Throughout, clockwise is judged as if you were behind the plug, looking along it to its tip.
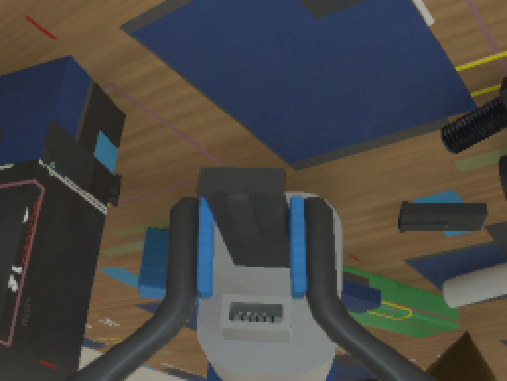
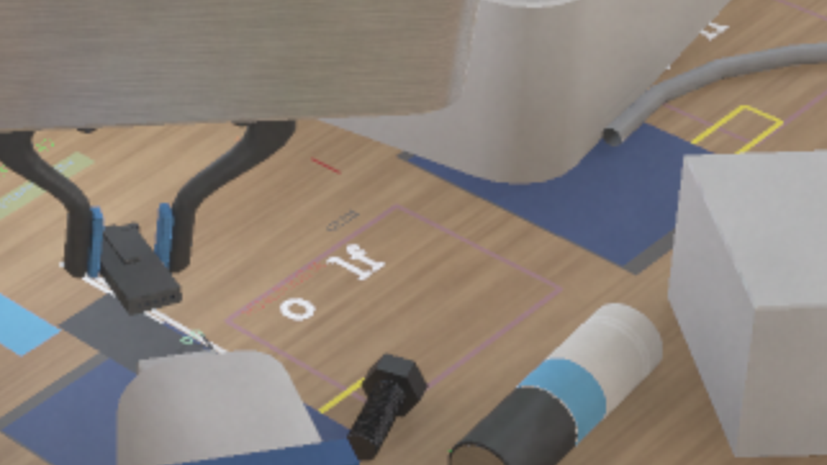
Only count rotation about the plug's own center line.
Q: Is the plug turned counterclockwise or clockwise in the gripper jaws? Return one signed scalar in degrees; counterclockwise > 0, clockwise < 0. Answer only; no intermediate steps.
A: -8.0
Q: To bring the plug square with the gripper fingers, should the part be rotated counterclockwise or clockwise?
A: counterclockwise
